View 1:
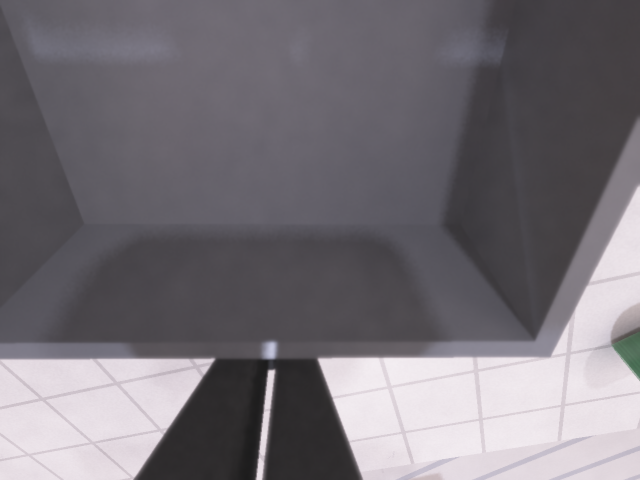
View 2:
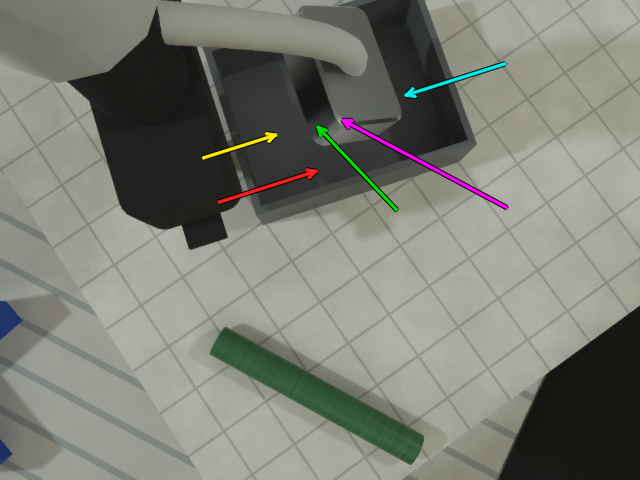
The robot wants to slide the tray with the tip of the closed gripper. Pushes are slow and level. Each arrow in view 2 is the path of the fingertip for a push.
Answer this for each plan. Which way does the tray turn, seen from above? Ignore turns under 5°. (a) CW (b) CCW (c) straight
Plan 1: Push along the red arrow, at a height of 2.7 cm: b
